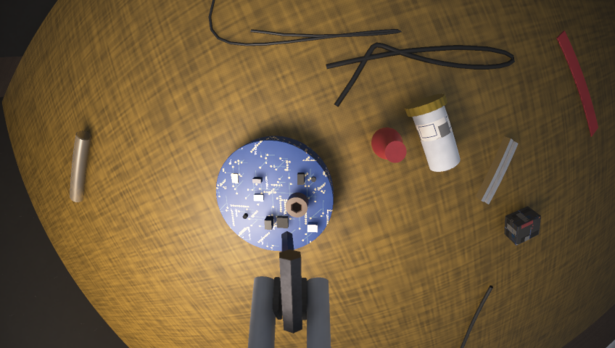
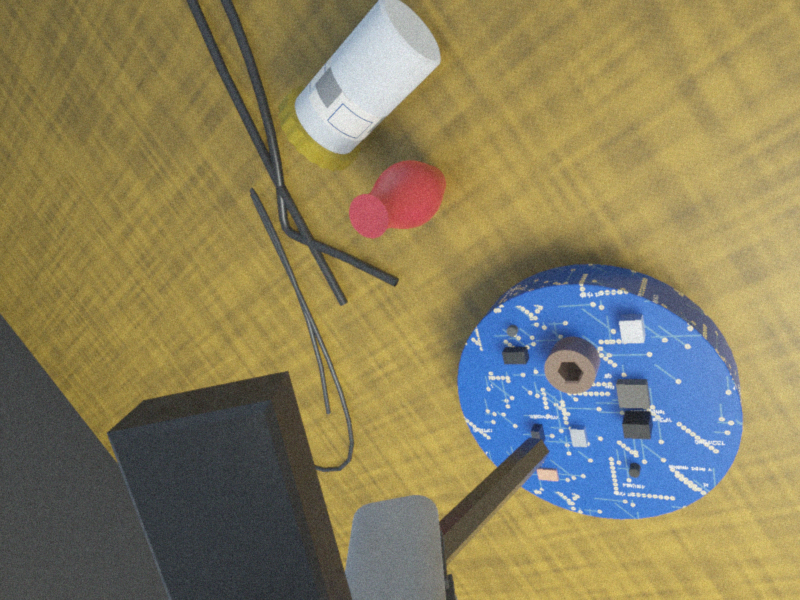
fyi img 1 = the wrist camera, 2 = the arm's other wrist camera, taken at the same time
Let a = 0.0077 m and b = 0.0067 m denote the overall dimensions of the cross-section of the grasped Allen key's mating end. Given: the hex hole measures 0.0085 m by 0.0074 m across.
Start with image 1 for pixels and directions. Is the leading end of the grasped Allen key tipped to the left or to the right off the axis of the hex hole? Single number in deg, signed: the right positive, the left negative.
-8
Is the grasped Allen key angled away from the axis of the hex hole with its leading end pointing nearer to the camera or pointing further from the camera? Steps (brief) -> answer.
Leading end at [287, 236]
50 mm back along its center line: [289, 279]
If it were straight, that would be at [269, 290]
The difference has a component of 14.7 px nearer to the camera
At about 1.53 px/mm, that's 14.7 / 1.53 = 9.6 mm
Its rear end leans asin(9.6 / 50) = 11° that way, so its leading end points further from the camera
Answer: Further
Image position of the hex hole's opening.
[296, 207]
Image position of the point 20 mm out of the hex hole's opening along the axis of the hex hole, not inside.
[292, 219]
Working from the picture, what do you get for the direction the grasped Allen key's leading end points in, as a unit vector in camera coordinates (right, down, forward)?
[-0.10, -0.13, 0.99]
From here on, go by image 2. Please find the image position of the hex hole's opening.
[569, 372]
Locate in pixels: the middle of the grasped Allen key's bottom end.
[537, 448]
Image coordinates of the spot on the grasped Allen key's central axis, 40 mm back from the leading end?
[462, 523]
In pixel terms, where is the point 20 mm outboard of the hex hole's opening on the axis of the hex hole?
[556, 404]
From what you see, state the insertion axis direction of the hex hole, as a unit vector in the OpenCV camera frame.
[0.44, -0.40, 0.80]
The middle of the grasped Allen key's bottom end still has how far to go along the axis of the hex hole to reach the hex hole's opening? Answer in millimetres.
42.9 mm
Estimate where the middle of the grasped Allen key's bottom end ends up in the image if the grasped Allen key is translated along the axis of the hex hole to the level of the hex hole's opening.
[569, 372]
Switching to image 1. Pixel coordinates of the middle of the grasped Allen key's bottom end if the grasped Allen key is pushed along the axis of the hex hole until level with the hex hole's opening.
[296, 207]
